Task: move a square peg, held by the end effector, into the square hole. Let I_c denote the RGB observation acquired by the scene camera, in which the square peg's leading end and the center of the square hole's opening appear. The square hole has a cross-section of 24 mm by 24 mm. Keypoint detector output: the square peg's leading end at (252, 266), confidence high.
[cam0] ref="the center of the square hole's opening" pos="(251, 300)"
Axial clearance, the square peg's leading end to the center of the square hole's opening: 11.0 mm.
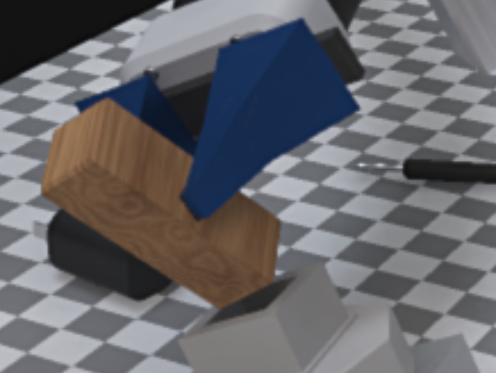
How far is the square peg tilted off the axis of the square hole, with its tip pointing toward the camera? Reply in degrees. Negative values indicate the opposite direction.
-21
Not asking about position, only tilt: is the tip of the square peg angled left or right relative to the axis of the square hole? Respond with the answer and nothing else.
Right
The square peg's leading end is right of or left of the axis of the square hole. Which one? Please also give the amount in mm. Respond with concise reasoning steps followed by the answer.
Tip at (252, 266), square hole at (251, 300)
Gap along the axis ≈ 11.0 mm
Pushed straight in, it lands at (267, 297)
Its miss has a component of 16.2 px right
Scale that way ≈ 3.24 px/mm
Offset = 16.2 / 3.24 = 5.0 mm
So: Right, 5.0 mm
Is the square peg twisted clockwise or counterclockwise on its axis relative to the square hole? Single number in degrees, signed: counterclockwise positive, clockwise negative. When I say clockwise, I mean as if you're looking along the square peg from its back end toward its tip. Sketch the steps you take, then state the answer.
Across its tip, its midline runs from (249, 294) to (256, 239)
Matched to the square hole, that would run from (249, 294) to (256, 239)
So it's rolled about 0°
So: 0
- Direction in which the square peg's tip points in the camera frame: [0.66, 0.47, 0.59]
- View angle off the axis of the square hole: 75°
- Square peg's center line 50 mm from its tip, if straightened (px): (181, 119)
